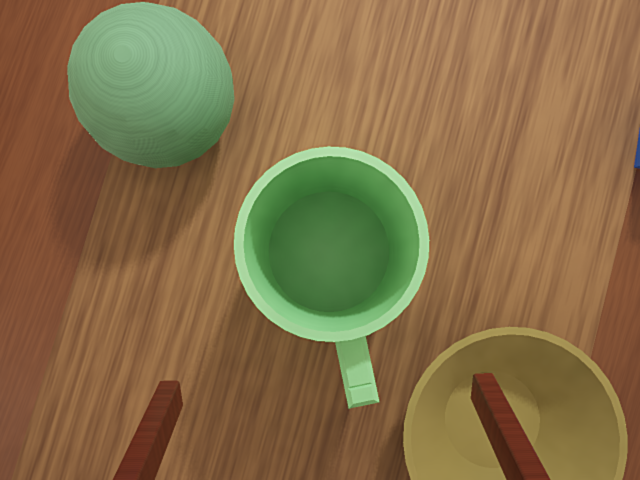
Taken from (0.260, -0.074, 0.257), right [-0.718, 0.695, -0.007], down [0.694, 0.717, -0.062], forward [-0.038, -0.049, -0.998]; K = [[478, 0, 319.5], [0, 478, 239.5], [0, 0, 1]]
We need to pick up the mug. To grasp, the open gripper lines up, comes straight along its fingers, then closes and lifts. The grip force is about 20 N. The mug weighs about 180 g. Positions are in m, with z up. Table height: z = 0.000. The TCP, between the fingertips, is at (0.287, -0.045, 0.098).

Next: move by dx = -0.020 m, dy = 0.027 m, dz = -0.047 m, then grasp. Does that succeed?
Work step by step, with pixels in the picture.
Open fingertips: (291, 376) and (515, 371)
Their height above the table: 0.050 m
Way in: clear.
The fingers overlap it by 0.022 m from their tips.
Width at the pads: 0.014 m
Once gripped, the pads press on it head-on.
Weight: about 180 g
Center of mass: (332, 262)
The pads can hold that.
Answer: Yes
